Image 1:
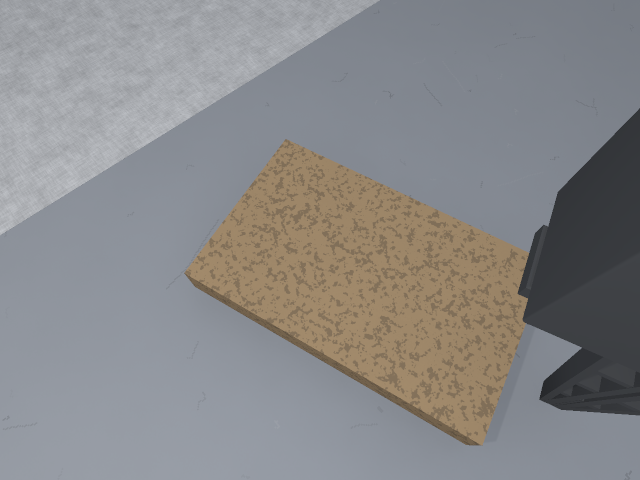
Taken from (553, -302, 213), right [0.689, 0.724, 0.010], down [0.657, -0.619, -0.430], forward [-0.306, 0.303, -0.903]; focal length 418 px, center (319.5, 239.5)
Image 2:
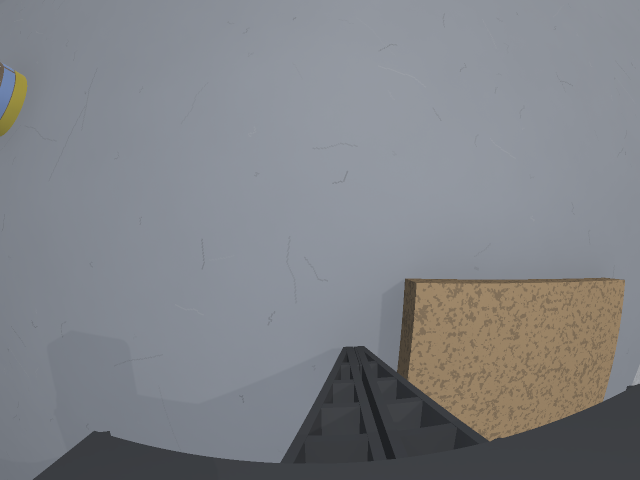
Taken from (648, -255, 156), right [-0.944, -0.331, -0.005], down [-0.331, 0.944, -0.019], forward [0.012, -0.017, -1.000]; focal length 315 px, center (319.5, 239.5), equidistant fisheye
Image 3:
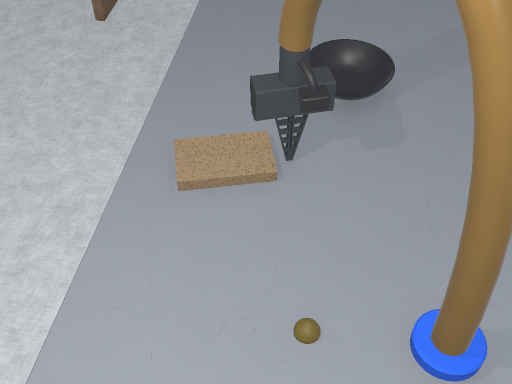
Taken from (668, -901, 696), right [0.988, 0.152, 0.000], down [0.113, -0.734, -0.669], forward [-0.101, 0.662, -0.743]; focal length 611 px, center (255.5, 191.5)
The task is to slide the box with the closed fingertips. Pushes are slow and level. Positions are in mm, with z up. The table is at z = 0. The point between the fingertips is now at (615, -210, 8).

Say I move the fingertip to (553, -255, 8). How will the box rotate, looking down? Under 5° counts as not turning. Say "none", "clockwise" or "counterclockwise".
clockwise

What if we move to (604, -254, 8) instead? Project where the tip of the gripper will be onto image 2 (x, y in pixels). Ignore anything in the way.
(405, 278)

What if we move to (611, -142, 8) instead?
(316, 460)

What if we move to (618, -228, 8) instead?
(361, 319)

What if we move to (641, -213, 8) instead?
(305, 333)
